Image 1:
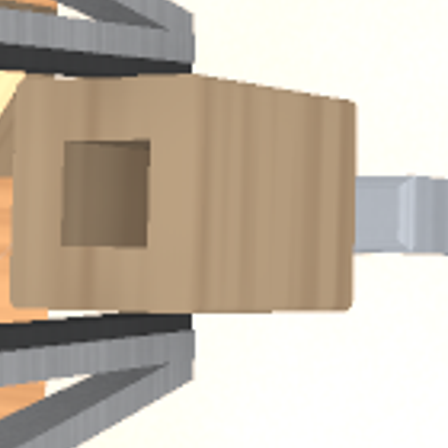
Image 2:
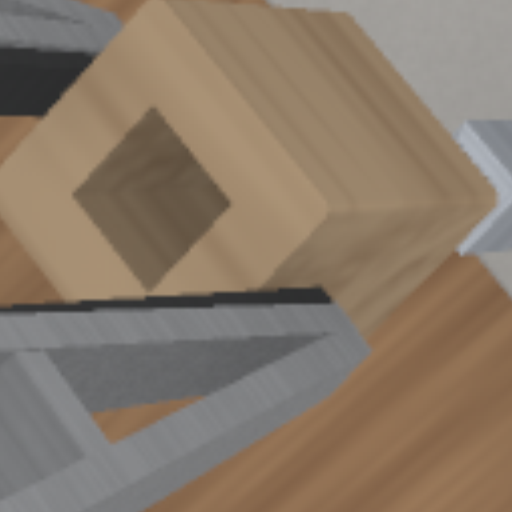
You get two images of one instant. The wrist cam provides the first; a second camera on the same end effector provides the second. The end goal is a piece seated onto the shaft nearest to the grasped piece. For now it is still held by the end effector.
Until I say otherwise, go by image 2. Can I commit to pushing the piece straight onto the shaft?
Yes. It's lined up and straight, so guide it straight on.
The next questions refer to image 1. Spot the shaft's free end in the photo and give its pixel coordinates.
x=374, y=213
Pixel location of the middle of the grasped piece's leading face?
x=267, y=205
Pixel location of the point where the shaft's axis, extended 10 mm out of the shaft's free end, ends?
x=309, y=208
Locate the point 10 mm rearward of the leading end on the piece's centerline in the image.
x=190, y=199
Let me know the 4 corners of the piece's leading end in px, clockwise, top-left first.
x=185, y=104, x=359, y=100, x=354, y=311, x=179, y=306
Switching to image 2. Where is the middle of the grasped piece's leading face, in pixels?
x=340, y=190
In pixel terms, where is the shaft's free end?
x=456, y=188
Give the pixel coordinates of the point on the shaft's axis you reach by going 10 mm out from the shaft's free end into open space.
x=381, y=191
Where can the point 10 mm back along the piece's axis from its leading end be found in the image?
x=250, y=194
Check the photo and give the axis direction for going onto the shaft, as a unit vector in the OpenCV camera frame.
[0.38, -0.02, 0.93]
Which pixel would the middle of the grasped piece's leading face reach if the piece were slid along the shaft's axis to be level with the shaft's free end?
x=459, y=185
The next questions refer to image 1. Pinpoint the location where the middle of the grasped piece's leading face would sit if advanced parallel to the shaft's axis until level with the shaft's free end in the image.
x=371, y=213
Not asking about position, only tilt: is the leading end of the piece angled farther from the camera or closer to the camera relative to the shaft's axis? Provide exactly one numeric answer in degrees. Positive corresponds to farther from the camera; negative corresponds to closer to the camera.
0
